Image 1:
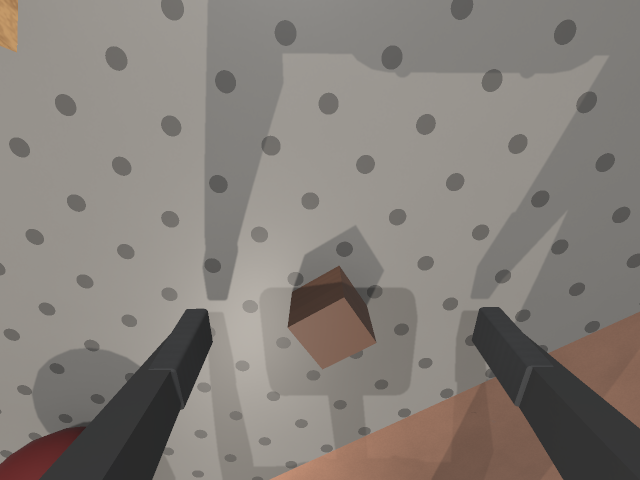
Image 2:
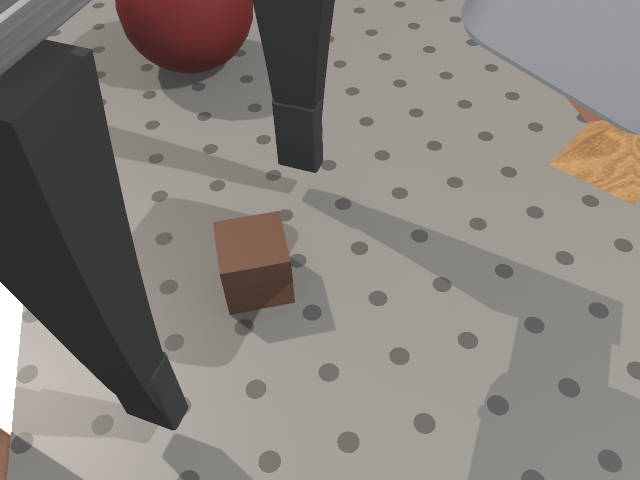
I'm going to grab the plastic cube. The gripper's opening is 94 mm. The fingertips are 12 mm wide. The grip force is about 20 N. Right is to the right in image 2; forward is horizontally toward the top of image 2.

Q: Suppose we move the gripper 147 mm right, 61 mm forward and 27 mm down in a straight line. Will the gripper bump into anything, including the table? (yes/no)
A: yes
